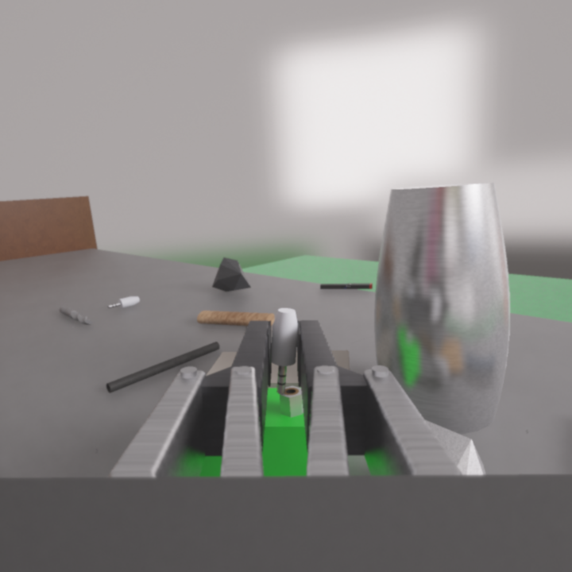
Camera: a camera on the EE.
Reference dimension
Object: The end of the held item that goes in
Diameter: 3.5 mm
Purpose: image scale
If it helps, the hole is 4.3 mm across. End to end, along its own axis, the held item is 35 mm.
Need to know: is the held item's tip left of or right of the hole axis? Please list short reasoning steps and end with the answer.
Tip at [280, 393], hole at [291, 391]
Gap along the axis ≈ 0.3 mm
Pushed straight in, it lands at [280, 393]
Its miss has a component of 10.3 px left
Scale that way ≈ 2.43 px/mm
Offset = 10.3 / 2.43 = 4.2 mm
=> left
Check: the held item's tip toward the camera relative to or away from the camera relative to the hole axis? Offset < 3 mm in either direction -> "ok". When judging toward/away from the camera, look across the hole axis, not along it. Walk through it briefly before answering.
Tip at [280, 393], hole at [291, 391]
Gap along the axis ≈ 0.3 mm
Pushed straight in, it lands at [280, 393]
Its miss has a component of 1.5 px toward the camera
Scale that way ≈ 1.13 px/mm
Offset = 1.5 / 1.13 = 1.3 mm
=> ok
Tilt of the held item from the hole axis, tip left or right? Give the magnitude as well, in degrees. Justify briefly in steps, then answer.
Tip at [280, 393]
30 mm back along its center line: [285, 323]
If it were straight, that would be at [275, 323]
The difference has a component of 10.3 px right
At about 2.53 px/mm, that's 10.3 / 2.53 = 4.1 mm
Its top leans asin(4.1 / 30) = 8° that way, so its tip points left
=> 8° left
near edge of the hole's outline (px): [291, 393]
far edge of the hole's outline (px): [290, 389]
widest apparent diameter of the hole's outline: 10 px
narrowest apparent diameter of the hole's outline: 5 px
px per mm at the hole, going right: 2.4
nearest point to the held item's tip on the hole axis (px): [290, 390]
